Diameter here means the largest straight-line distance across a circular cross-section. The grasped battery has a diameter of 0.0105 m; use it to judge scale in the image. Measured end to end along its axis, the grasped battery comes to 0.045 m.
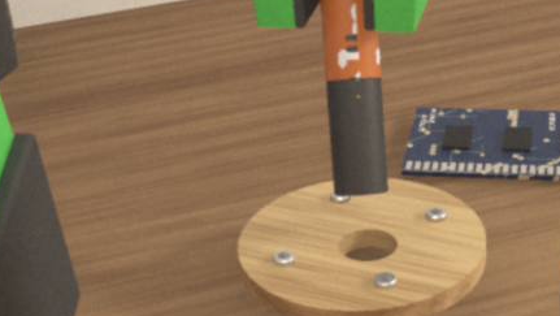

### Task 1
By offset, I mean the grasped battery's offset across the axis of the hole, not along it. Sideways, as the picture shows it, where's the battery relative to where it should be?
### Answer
Too far left
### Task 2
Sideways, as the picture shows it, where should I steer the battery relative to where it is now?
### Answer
Further right
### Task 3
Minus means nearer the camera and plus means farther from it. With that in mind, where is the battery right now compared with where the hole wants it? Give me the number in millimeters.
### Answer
+4 mm
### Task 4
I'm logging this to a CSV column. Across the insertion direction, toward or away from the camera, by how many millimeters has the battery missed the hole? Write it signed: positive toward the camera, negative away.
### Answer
-4
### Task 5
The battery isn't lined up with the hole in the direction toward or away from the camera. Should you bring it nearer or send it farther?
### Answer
Nearer
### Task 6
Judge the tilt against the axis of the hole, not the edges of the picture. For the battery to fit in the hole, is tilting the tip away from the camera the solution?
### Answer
Yes
